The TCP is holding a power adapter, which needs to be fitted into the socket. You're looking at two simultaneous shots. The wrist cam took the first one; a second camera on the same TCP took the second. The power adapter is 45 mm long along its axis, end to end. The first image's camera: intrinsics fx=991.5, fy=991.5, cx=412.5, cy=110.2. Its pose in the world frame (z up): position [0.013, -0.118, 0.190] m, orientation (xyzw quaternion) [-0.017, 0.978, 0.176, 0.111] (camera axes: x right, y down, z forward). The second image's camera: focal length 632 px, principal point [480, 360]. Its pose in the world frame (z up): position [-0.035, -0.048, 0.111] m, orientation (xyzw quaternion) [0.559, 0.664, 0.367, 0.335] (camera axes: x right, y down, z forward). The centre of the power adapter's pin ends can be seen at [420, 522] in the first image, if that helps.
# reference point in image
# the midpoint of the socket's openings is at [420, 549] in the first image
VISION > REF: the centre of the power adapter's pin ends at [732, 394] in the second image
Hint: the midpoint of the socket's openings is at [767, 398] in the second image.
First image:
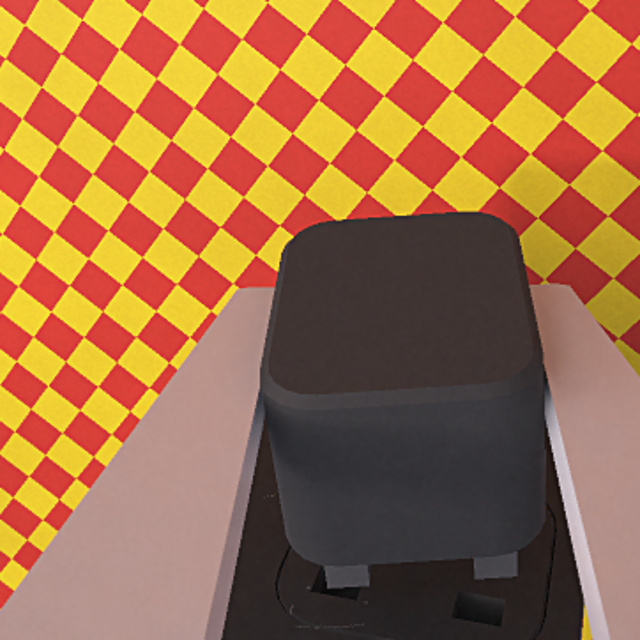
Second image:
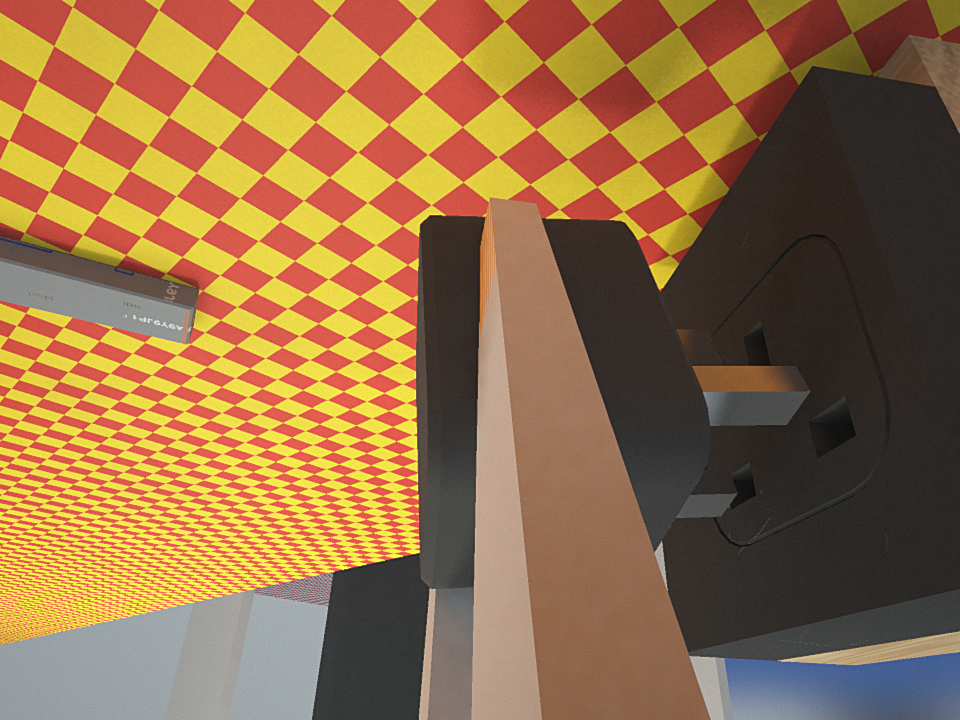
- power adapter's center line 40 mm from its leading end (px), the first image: [402, 318]
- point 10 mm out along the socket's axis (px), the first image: [420, 499]
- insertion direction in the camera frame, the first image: [0.01, 0.94, 0.35]
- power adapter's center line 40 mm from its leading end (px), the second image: [455, 396]
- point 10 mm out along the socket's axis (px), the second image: [701, 391]
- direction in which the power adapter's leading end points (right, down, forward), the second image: [0.99, 0.00, 0.13]
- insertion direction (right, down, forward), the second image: [0.99, 0.11, 0.11]
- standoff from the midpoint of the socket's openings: 5.3 mm
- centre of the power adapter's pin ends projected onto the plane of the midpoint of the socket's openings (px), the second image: [767, 398]
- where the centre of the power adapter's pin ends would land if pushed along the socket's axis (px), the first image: [420, 549]
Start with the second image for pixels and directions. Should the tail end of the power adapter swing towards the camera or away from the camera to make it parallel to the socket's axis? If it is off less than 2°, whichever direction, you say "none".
none
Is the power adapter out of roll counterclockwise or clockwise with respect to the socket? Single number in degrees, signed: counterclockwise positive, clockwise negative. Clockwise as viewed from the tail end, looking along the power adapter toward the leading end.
14
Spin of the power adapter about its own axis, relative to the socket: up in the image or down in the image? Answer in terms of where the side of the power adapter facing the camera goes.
up
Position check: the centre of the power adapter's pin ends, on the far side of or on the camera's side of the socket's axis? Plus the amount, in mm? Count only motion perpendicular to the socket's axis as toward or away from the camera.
0.0 mm
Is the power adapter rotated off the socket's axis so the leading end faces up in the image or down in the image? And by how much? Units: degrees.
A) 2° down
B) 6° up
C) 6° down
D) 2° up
B
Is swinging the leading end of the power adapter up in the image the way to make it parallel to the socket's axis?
no
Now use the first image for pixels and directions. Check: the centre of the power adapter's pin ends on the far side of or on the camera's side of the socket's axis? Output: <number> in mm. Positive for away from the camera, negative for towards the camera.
0.0
